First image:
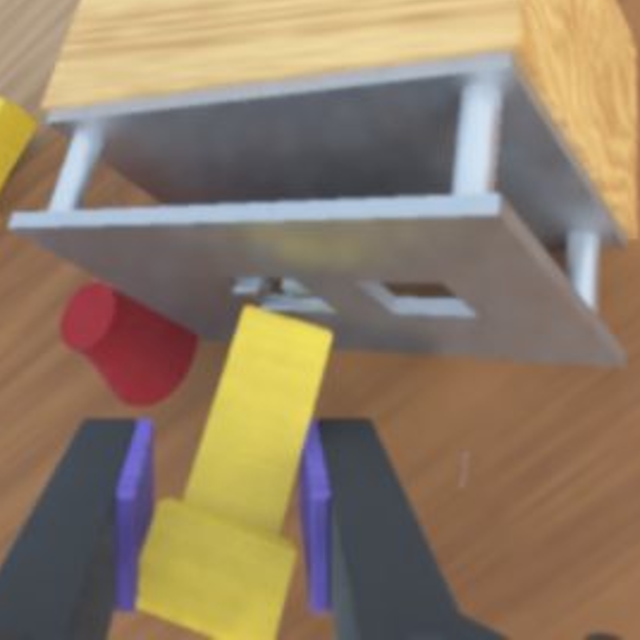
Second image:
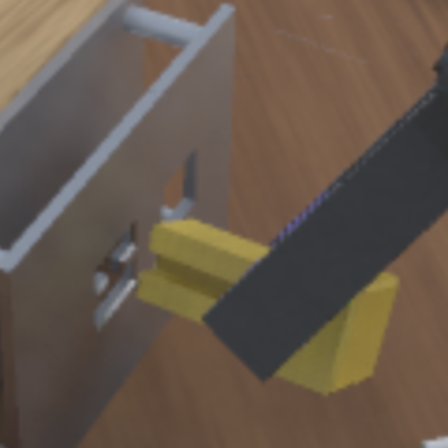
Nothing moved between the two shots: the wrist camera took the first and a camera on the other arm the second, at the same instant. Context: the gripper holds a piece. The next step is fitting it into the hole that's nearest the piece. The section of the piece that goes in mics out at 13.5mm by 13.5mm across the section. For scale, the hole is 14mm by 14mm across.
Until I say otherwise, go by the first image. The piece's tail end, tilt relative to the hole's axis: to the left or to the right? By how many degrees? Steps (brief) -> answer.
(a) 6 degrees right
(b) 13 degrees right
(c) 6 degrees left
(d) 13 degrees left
Tip at x=288, y=327
30 mm back along its center line: x=227, y=536
If it were straight, that would be at x=247, y=542
The difference has a component of 20.8 px to the left
At about 7.27 px/mm, that's 20.8 / 7.27 = 2.9 mm
Its tail end leans asin(2.9 / 30) = 6° that way, so its tip points to the right
=> c
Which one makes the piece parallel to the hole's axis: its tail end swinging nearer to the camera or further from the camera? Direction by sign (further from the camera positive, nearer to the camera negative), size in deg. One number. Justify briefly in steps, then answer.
If it were straight, the piece would be seen about 76° from end-on
It's seen about 77° from end-on
Its tail end leans 77 - 76 = 1° further from the camera, so its tip points nearer to the camera
=> -1
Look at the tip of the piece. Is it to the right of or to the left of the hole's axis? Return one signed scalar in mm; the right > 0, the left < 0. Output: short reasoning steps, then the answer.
Tip at x=288, y=327, hole at x=274, y=295
Gap along the axis ≈ 6.0 mm
Pushed straight in, it lands at x=295, y=289
Its miss has a component of 19.0 px to the right
Scale that way ≈ 6.26 px/mm
Offset = 19.0 / 6.26 = 3.0 mm
=> 3.0
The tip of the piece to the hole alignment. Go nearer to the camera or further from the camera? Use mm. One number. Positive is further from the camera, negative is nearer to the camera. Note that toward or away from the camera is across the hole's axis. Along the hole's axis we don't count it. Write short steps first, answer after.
The first image: tip at x=288, y=327, hole at x=274, y=295
The second image: tip at x=161, y=256, hole at x=116, y=275
Let g be the gap along the axis, d the offset away from the first image's camera, and s the offset to the right in the first image
s ≈ 3.0 mm
In the first image it looks 4.3 mm out along the axis: 0.96 g + 0.27 d = 4.3
In the second image it looks -5.9 mm across the axis (down is positive): 0.98 d - 0.22 s = -5.9
Solving: g = 6.0 mm, d = -5.3 mm
=> 5.3
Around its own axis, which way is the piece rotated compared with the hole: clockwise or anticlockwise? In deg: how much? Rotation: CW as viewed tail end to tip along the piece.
Clockwise, 32 degrees
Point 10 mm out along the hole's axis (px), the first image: x=262, y=356
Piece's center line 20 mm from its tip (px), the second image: x=258, y=294
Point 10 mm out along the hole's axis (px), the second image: x=166, y=293
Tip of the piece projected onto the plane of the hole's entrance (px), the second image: x=131, y=245
